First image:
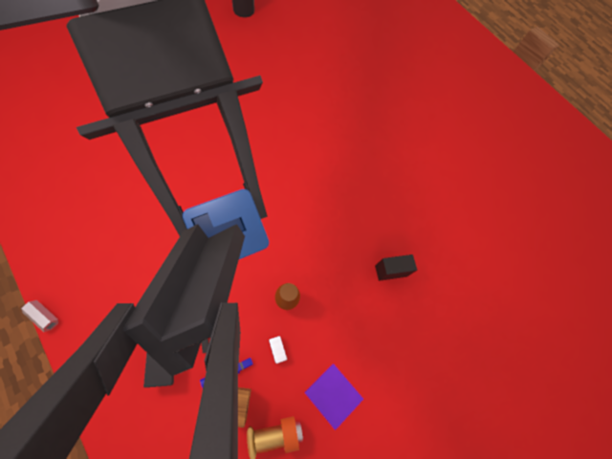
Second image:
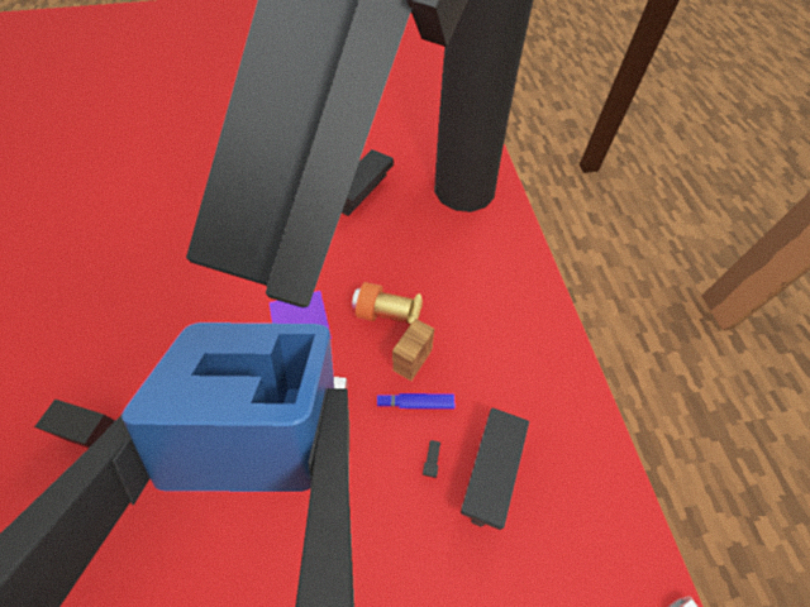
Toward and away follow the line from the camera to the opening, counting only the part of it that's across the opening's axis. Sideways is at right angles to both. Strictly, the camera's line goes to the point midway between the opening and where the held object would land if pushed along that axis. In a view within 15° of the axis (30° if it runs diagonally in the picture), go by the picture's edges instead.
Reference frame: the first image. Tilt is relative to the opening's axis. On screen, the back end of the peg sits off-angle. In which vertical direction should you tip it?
Up
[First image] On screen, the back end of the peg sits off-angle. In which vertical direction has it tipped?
Down
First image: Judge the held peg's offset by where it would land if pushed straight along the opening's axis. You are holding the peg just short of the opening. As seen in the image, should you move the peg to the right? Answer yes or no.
Yes
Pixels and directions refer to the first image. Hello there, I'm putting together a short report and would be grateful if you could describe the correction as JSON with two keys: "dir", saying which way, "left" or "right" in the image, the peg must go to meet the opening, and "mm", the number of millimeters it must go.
{"dir": "right", "mm": 2.1}
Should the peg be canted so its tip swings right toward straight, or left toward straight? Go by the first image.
Left
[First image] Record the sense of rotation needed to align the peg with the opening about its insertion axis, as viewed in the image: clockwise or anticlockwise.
clockwise
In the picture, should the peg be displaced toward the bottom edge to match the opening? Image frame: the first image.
No
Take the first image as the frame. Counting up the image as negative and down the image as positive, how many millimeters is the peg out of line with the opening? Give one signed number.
+3.8 mm
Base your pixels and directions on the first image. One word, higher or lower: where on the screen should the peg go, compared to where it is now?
higher
